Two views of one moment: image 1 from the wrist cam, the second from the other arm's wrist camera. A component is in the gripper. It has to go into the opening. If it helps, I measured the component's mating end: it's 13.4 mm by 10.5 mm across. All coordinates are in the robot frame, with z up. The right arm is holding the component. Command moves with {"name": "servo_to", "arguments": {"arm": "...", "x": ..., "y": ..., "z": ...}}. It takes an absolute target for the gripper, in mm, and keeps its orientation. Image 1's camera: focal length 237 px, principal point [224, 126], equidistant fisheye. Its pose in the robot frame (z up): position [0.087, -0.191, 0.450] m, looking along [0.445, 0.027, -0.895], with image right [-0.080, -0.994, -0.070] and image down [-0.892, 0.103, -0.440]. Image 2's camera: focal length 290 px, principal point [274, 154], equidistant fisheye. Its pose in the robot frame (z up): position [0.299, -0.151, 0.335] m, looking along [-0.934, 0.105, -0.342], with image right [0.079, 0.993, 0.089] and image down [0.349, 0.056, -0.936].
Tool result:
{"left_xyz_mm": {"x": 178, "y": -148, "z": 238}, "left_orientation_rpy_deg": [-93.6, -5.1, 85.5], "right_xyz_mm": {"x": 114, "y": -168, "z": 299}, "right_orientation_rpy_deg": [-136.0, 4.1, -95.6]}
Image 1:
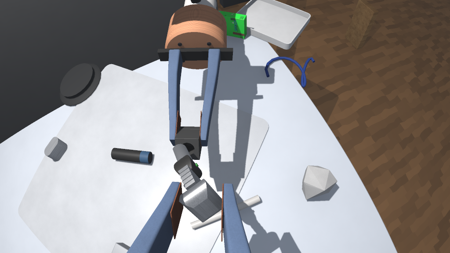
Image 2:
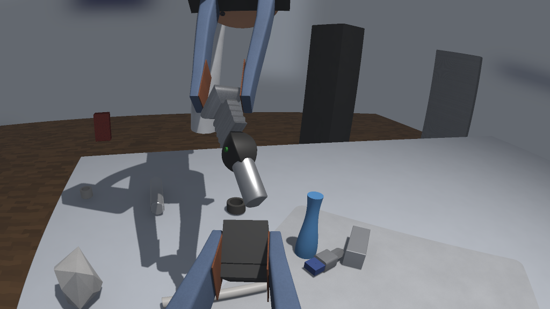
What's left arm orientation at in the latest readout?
[-93.6, -5.1, 85.5]

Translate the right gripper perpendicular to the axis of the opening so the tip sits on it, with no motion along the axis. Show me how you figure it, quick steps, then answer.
Now at {"x": 114, "y": -168, "z": 299}
Move by {"x": -4, "y": -5, "z": -4}
x: 114 - 4 = 110
y: -168 - 5 = -173
z: 299 - 4 = 295
Answer: {"name": "servo_to", "arguments": {"arm": "right", "x": 110, "y": -173, "z": 295}}

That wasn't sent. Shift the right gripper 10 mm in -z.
{"name": "servo_to", "arguments": {"arm": "right", "x": 114, "y": -168, "z": 289}}
